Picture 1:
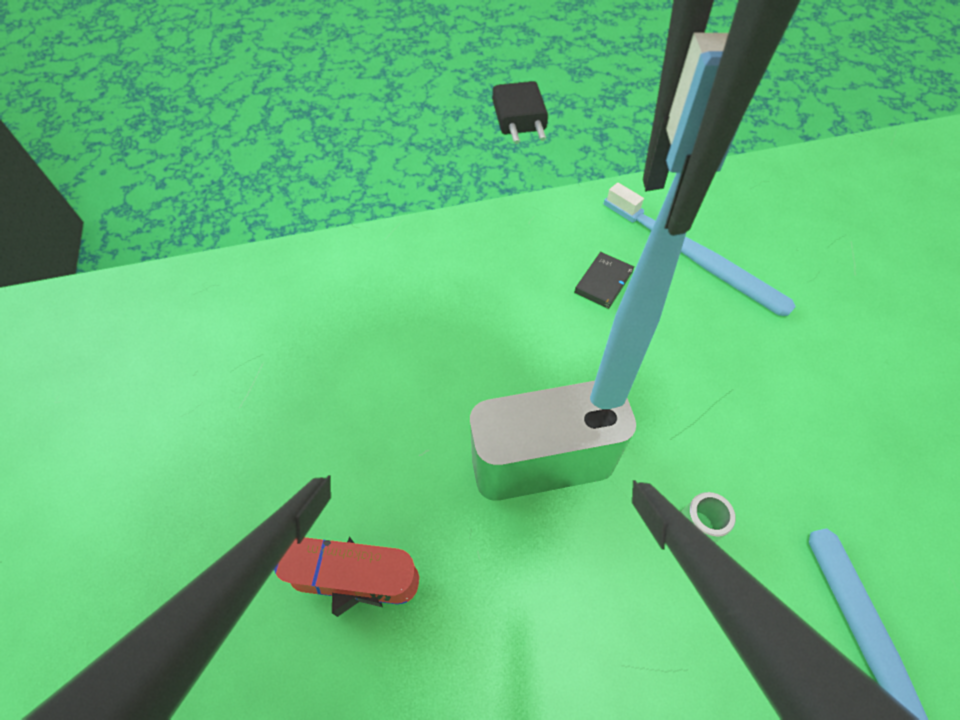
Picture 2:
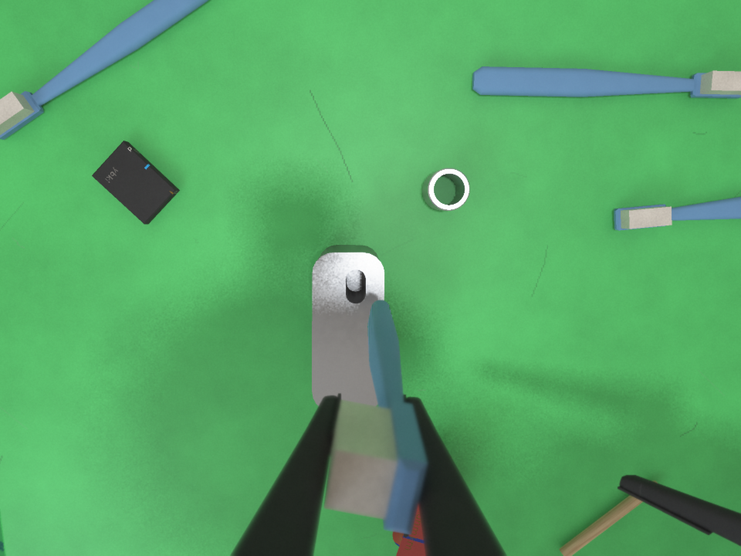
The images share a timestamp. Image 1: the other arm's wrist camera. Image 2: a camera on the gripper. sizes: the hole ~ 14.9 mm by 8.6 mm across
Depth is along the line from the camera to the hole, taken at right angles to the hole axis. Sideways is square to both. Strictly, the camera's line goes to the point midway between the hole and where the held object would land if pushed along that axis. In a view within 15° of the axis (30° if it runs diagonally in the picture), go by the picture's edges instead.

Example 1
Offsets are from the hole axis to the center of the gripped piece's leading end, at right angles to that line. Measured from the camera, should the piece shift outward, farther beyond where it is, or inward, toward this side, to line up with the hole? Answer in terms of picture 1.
Outward
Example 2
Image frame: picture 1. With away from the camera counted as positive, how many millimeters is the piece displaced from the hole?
-11 mm
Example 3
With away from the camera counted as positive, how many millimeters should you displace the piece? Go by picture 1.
11 mm
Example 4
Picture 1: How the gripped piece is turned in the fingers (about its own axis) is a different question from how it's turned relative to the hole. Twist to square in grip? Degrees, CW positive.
-11°
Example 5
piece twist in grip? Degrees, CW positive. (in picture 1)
+11°
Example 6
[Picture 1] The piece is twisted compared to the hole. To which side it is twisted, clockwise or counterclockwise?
Clockwise
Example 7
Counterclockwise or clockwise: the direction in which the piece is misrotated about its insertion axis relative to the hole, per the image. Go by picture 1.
clockwise
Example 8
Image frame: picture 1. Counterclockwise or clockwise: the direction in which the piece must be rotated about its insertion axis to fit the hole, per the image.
counterclockwise
